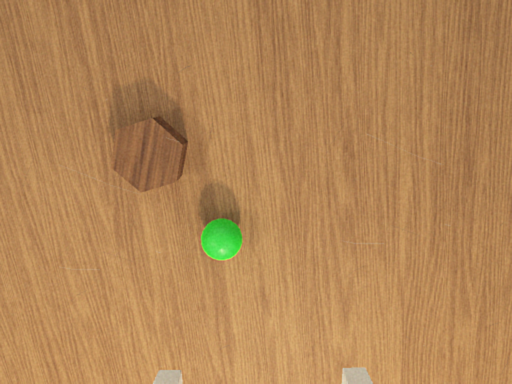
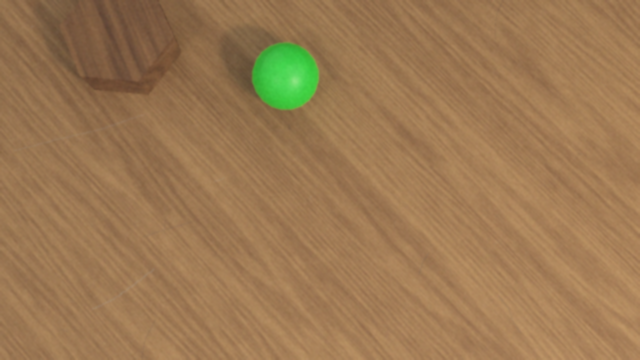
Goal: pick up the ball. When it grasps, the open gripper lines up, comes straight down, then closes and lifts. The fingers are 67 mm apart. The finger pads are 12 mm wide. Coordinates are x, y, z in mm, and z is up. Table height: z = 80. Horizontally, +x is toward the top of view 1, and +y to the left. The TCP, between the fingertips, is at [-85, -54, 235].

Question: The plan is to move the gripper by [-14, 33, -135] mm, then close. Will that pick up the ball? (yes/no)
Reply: no

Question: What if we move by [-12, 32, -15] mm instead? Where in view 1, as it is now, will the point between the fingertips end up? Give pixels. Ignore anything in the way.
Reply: [194, 377]

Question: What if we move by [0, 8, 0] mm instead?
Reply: [242, 380]

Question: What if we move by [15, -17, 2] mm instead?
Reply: [303, 352]

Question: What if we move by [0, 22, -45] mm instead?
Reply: [221, 315]

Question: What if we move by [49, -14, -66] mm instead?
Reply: [285, 218]
